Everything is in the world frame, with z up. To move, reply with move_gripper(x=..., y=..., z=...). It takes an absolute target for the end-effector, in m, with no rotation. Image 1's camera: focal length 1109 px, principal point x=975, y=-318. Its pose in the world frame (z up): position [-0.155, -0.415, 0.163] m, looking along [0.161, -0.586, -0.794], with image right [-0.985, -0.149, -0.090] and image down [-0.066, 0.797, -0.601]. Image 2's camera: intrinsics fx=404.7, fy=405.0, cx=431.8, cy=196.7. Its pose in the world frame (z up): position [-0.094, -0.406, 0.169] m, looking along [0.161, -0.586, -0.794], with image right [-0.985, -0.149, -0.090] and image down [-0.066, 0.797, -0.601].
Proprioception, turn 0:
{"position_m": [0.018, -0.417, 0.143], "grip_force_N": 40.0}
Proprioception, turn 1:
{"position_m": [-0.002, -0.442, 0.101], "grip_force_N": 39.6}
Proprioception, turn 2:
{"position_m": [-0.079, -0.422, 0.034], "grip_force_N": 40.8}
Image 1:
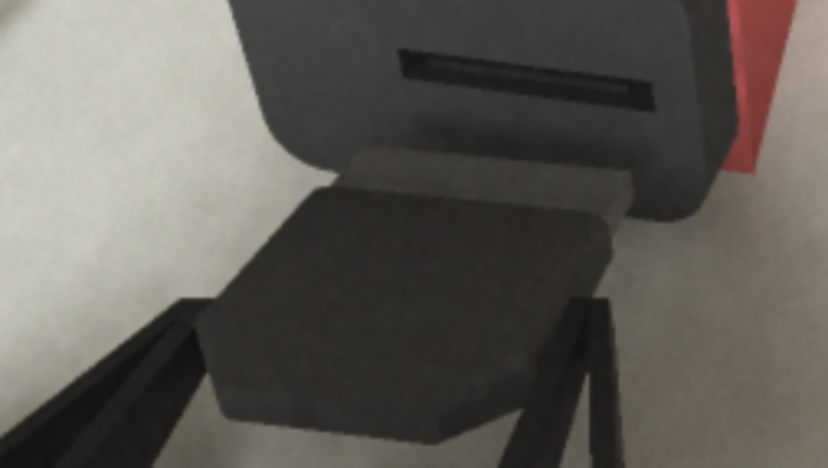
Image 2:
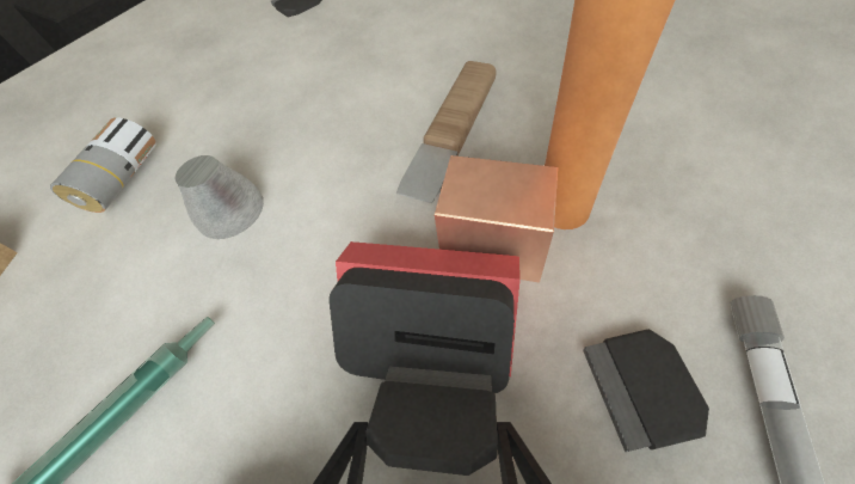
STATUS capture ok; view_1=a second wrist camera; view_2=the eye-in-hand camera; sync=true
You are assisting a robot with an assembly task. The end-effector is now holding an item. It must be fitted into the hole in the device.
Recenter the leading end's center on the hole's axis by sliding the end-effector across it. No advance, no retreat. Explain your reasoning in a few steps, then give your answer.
Now at [-0.079, -0.422, 0.034]
Move by [0.000, -0.004, 0.006]
x: -0.079 + 0.000 = -0.079
y: -0.422 - 0.004 = -0.426
z: 0.034 + 0.006 = 0.040
Answer: move_gripper(x=-0.079, y=-0.426, z=0.040)
